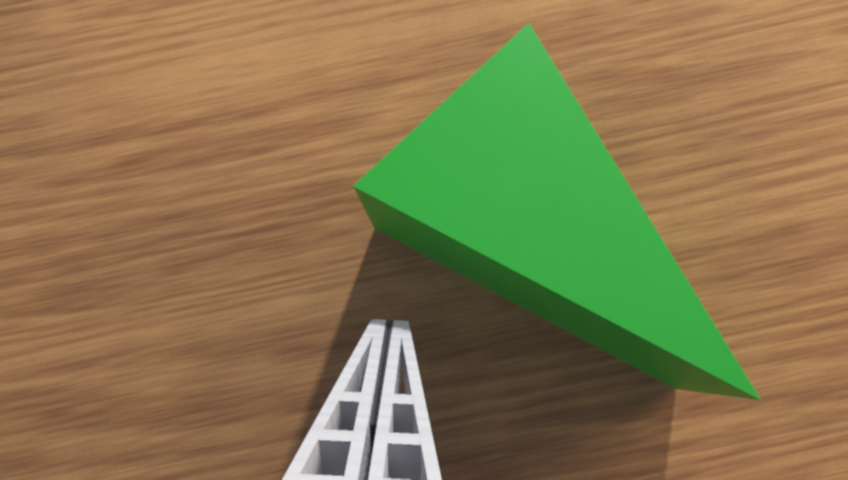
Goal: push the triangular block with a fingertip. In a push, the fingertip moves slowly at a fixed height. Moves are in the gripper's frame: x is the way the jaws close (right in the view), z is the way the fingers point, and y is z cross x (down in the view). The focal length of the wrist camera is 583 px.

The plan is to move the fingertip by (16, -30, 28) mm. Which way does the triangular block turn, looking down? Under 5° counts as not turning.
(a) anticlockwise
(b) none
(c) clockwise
c
